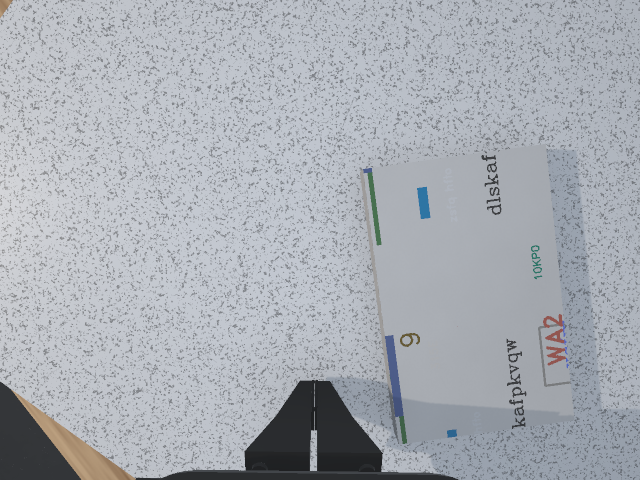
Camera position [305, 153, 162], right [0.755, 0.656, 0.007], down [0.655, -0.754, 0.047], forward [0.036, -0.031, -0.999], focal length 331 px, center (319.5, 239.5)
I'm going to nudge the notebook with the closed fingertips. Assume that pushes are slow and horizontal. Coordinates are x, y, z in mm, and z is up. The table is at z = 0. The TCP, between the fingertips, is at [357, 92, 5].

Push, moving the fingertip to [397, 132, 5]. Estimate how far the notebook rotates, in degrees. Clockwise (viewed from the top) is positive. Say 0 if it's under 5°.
-17
